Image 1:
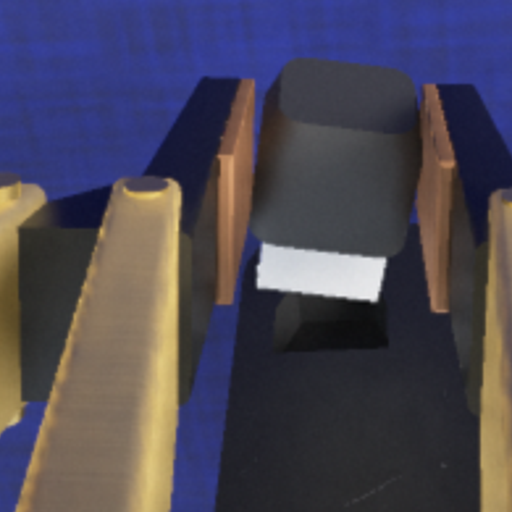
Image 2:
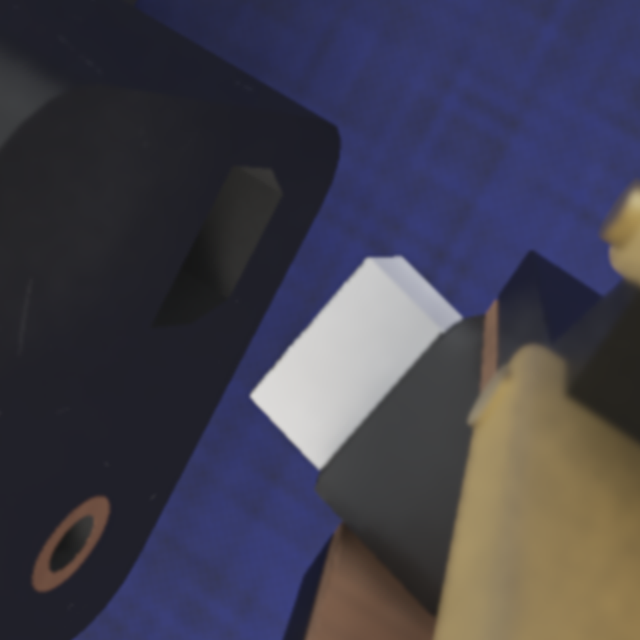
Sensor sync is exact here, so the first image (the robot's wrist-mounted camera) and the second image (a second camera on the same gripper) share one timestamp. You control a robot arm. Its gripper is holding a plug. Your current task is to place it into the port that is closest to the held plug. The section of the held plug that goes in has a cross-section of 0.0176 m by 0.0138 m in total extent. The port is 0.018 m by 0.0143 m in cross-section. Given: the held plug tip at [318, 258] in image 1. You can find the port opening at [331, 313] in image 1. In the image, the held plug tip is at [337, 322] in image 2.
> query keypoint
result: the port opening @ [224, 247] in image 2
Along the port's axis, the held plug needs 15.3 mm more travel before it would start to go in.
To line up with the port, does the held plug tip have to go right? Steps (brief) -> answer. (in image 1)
Tip at [318, 258], port at [331, 313]
Gap along the axis ≈ 15.3 mm
Pushed straight in, it lands at [328, 328]
Its miss has a component of 4.6 px left
Scale that way ≈ 6.3 px/mm
Offset = 4.6 / 6.3 = 0.7 mm
So: yes
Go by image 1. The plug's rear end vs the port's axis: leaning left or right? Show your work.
Tip at [318, 258]
30 mm back along its center line: [346, 105]
If it were straight, that would be at [295, 104]
The difference has a component of 49.8 px right
At about 7.25 px/mm, that's 49.8 / 7.25 = 6.9 mm
Its rear end leans asin(6.9 / 30) = 13° that way, so its tip points left
So: right
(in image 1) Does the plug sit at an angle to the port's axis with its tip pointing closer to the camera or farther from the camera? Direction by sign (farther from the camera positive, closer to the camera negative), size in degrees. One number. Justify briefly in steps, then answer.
If it were straight, the plug would be seen about 44° from end-on
It's seen about 43° from end-on
Its rear end leans 44 - 43 = 1° closer to the camera, so its tip points farther from the camera
So: 1
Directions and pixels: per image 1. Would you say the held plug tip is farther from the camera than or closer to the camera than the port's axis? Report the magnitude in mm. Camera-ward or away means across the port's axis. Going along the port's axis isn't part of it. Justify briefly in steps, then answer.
Image 1: tip at [318, 258], port at [331, 313]
Image 2: tip at [337, 322], port at [224, 247]
Let g be the gap along the axis, d the offset away from image 1's camera, and s the offset to the right in image 1
s ≈ -0.7 mm
In image 1 it looks 8.0 mm out along the axis: 0.66 g + 0.75 d = 8.0
In image 2 it looks 13.0 mm out along the axis: 0.92 g + 0.36 d + 0.15 s = 13.0
Solving: g = 15.4 mm, d = -2.8 mm
So: closer, 2.8 mm
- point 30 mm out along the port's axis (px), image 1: [311, 173]
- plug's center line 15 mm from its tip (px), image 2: [444, 432]
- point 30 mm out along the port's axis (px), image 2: [470, 401]
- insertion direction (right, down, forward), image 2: [-0.83, -0.47, 0.30]
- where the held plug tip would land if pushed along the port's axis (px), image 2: [213, 244]
